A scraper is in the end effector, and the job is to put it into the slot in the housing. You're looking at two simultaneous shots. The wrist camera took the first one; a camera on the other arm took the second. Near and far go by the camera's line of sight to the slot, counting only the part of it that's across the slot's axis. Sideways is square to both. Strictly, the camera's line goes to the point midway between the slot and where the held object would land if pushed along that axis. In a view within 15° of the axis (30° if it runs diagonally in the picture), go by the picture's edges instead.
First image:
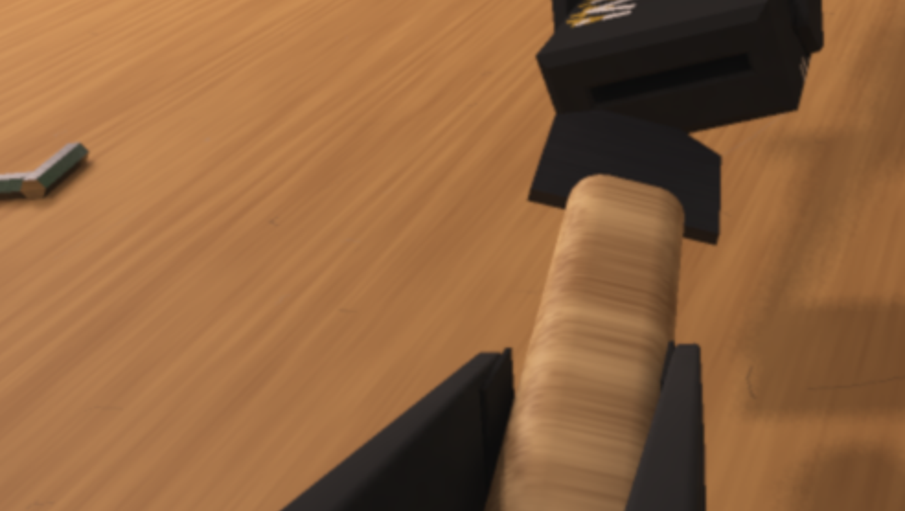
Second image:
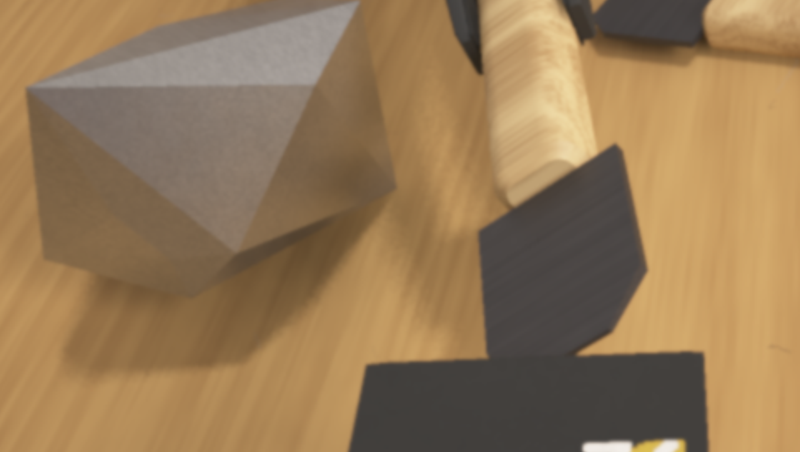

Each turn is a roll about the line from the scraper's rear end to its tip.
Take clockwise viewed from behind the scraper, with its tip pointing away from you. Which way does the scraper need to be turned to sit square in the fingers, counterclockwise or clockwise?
Counterclockwise
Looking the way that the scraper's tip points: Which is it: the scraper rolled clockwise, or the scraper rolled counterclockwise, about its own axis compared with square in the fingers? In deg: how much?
Clockwise, 17.6°
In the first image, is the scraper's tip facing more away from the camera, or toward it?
Away
